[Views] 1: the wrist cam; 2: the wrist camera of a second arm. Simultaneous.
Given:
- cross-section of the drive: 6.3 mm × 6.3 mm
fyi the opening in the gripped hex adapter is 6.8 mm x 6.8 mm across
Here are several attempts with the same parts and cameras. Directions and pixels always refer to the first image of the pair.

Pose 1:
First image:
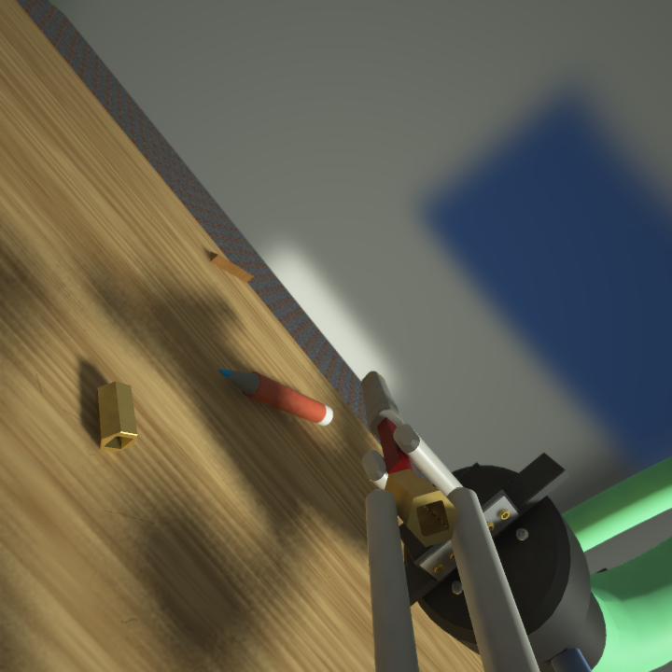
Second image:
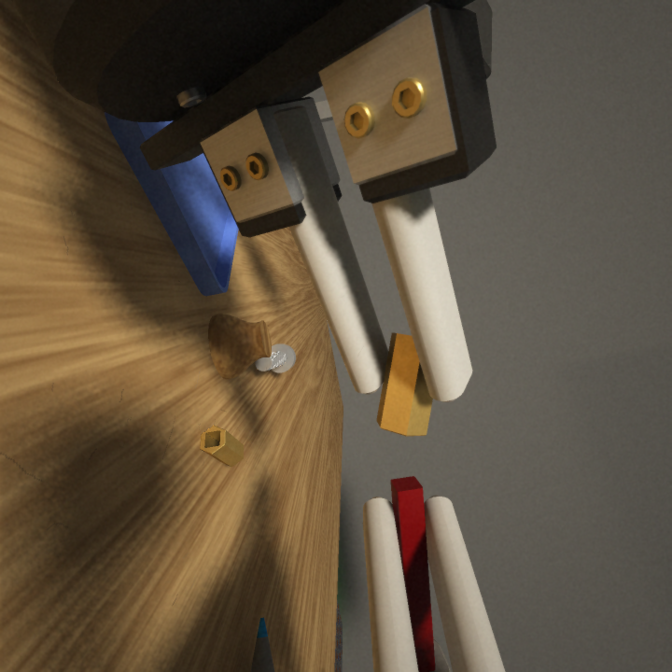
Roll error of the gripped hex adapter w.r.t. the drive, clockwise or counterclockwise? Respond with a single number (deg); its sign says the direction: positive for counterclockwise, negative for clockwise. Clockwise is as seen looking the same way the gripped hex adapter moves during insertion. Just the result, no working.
-35
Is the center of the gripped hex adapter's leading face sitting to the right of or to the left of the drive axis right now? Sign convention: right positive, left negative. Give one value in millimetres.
-1
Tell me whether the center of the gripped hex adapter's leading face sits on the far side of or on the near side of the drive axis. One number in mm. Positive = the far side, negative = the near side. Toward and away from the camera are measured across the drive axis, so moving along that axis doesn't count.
-1

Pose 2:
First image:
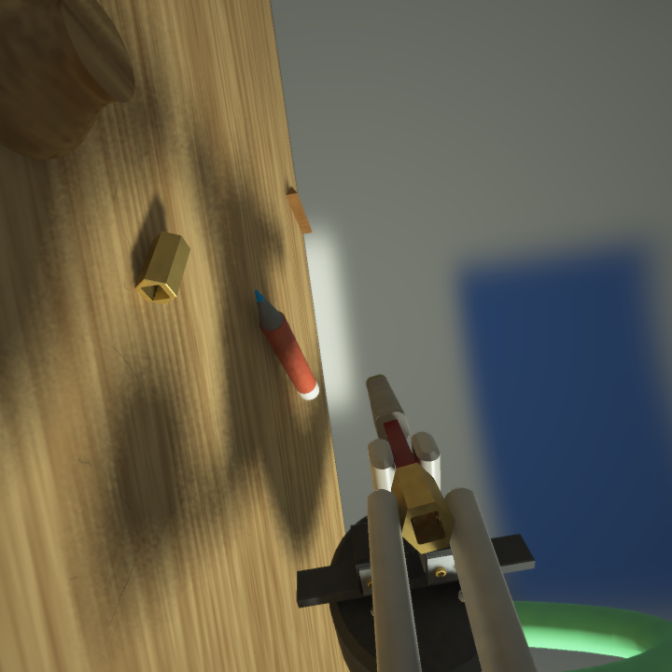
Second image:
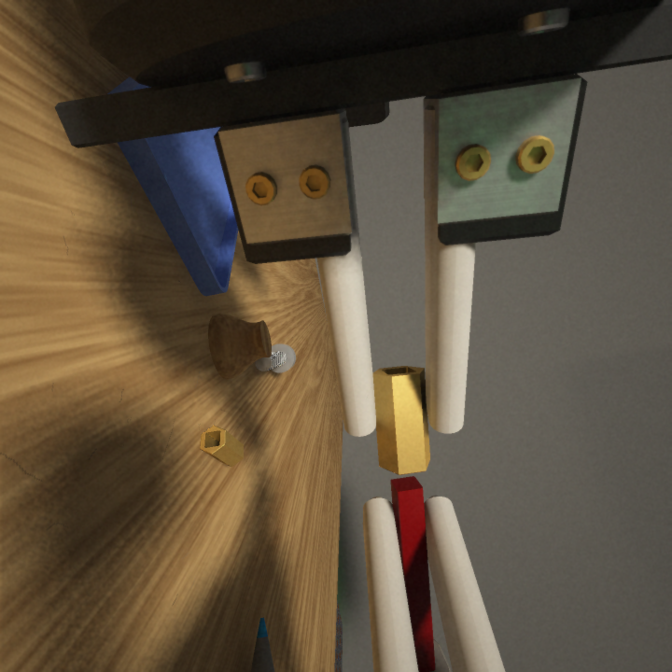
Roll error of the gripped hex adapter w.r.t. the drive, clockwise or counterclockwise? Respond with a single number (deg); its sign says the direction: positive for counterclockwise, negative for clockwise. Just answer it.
0
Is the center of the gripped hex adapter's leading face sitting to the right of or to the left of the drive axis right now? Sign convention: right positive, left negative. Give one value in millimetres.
0
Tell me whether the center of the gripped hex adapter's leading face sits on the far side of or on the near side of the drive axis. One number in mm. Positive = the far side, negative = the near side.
0
